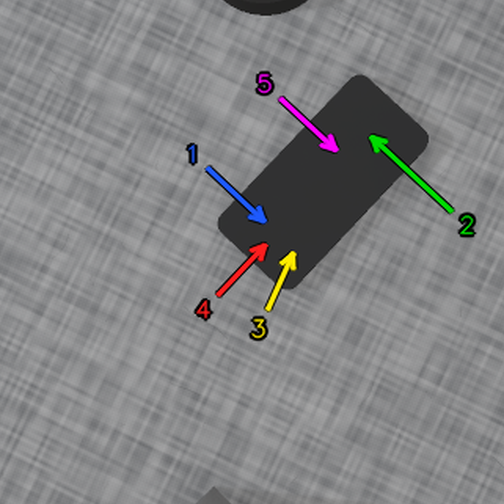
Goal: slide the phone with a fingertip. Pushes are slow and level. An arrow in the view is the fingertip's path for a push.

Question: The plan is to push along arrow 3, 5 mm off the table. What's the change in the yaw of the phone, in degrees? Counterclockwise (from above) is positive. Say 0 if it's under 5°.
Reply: 0
